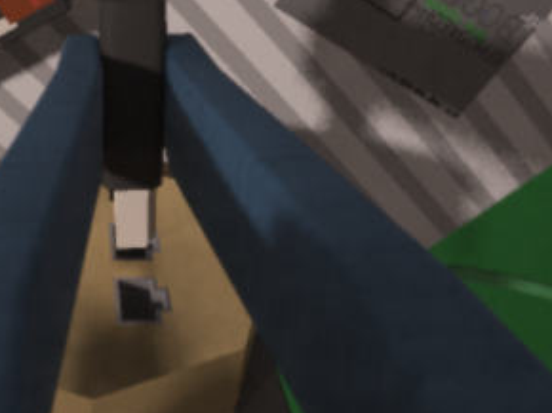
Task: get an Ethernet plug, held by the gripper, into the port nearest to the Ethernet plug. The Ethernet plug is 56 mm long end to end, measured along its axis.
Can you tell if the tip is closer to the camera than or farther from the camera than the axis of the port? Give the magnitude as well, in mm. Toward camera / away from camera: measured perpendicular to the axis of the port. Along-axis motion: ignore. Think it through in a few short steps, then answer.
Tip at [129, 233], port at [129, 241]
Gap along the axis ≈ 2.1 mm
Pushed straight in, it lands at [129, 241]
Its miss has a component of 0.3 px farther from the camera
Scale that way ≈ 2.65 px/mm
Offset = 0.3 / 2.65 = 0.1 mm
Answer: 0.1 mm farther

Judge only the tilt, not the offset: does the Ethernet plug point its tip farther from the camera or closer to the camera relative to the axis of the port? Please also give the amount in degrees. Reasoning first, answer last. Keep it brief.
If it were straight, the Ethernet plug would be seen about 55° from end-on
It's seen about 56° from end-on
Its rear end leans 56 - 55 = 1° farther from the camera, so its tip points closer to the camera
Answer: 1° closer

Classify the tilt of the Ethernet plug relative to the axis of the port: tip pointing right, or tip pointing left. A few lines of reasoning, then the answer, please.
Tip at [129, 233]
50 mm back along its center line: [131, 19]
If it were straight, that would be at [144, 22]
The difference has a component of 13.2 px left
At about 5.08 px/mm, that's 13.2 / 5.08 = 2.6 mm
Its rear end leans asin(2.6 / 50) = 3° that way, so its tip points right
Answer: right

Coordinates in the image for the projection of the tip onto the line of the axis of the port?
[130, 233]
